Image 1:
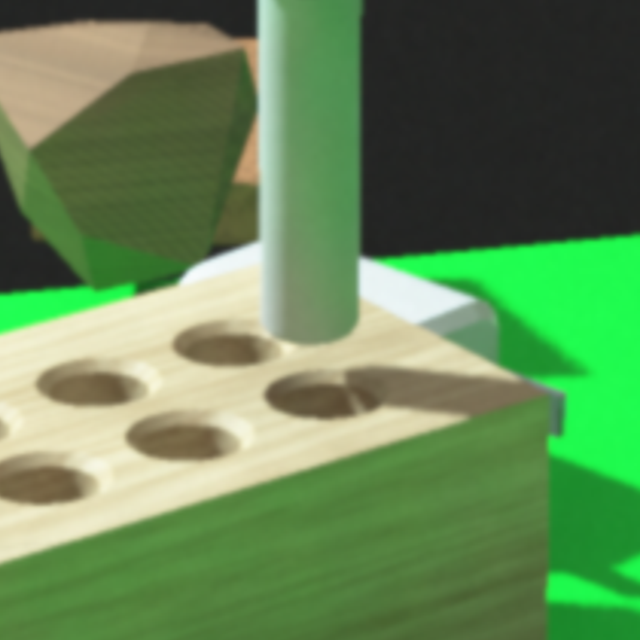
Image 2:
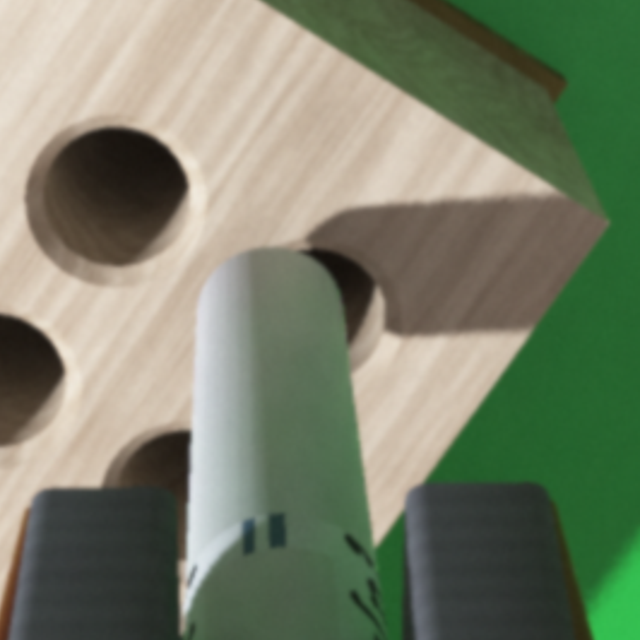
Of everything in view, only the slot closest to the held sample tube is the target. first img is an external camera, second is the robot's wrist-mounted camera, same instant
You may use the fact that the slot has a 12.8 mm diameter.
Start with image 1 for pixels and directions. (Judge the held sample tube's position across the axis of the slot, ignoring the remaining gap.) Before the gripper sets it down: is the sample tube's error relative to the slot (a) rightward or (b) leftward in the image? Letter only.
b
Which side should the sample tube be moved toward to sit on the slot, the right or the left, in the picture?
right
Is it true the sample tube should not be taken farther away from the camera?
Yes
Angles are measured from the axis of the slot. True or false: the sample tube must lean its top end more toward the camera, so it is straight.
False
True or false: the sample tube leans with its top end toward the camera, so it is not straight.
True
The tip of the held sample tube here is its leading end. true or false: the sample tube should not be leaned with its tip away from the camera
true
